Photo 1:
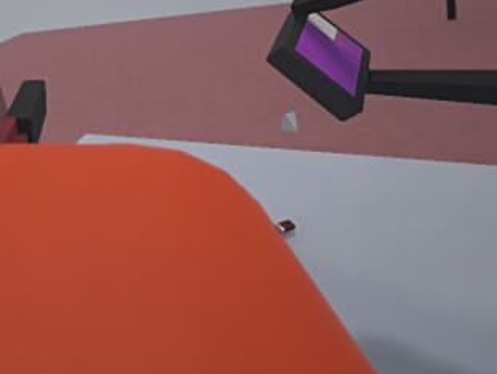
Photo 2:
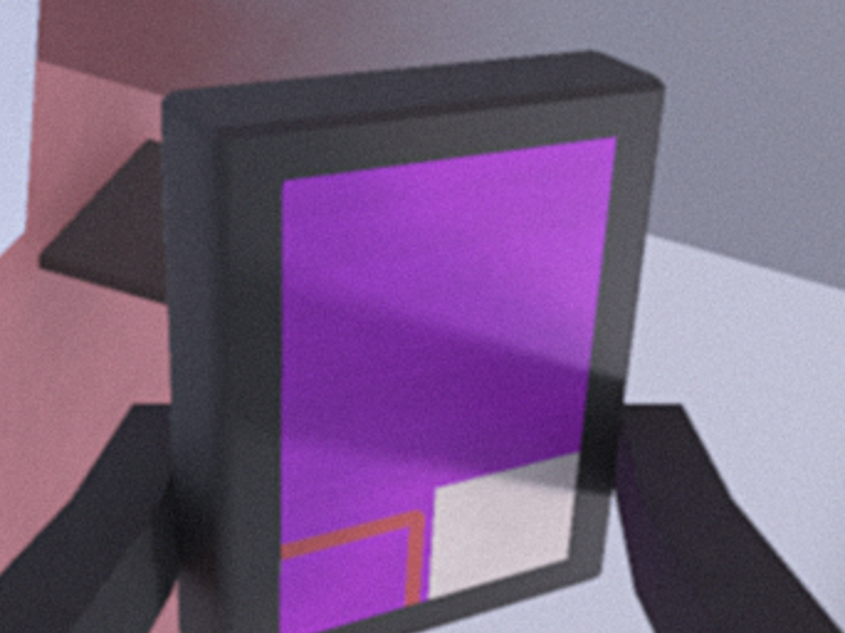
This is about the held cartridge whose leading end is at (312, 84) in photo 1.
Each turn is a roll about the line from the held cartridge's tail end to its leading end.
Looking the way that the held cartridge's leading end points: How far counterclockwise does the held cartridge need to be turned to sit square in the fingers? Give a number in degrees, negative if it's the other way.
+31
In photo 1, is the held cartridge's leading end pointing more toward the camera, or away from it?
toward
